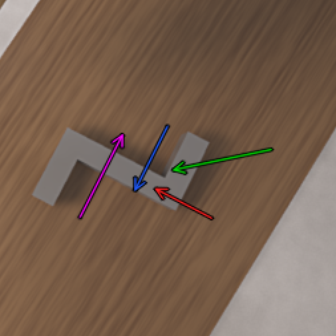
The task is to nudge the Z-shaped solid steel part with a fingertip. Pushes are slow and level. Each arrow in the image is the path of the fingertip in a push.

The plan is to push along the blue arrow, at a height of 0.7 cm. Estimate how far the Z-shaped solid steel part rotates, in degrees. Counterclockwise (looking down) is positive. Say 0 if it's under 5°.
-19
